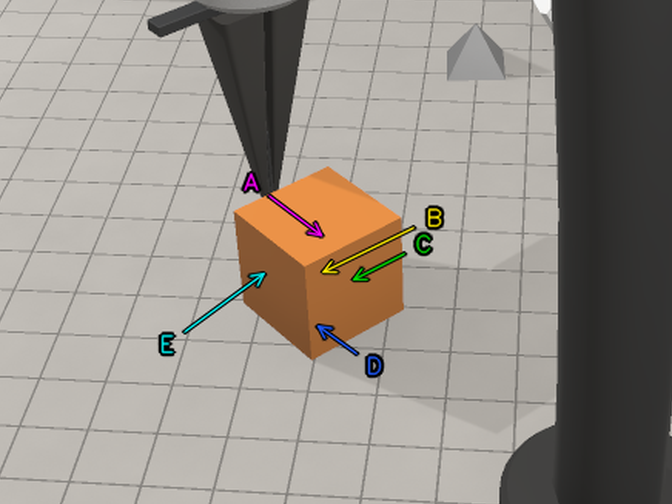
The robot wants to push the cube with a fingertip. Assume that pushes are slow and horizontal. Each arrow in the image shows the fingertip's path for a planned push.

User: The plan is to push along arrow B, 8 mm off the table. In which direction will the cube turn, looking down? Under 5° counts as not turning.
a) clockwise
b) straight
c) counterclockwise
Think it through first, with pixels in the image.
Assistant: The push goes from [413, 227] to [323, 272].
In the image, it goes mostly left.
The center of mass is at [320, 261]. Projected to the push's height, it's at [322, 293].
The push's line passes above the center of mass.
Pushing left, above the center of mass, turns it counterclockwise.
Answer: c
